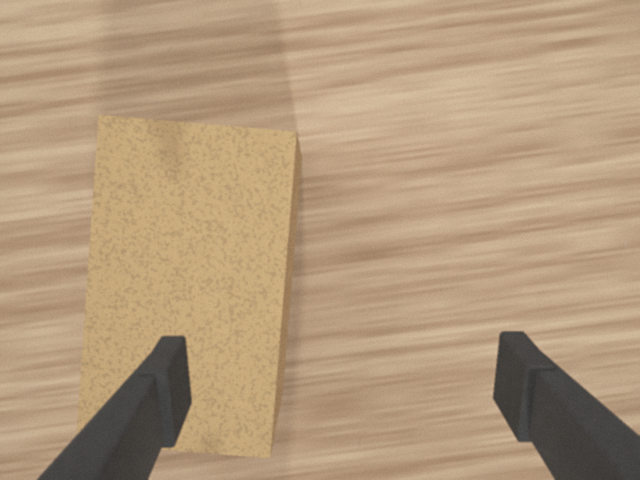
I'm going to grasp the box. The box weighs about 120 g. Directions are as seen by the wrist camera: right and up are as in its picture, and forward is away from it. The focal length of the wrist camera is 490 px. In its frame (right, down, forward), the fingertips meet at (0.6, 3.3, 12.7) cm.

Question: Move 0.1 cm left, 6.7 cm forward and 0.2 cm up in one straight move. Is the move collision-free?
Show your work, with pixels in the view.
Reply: Path of the gripper's tip: (342, 367) to (333, 318)
Height above the table: 10.7 cm to 3.9 cm
After 4.0 cm, a finger hits the box at (219, 360).
Answer: No
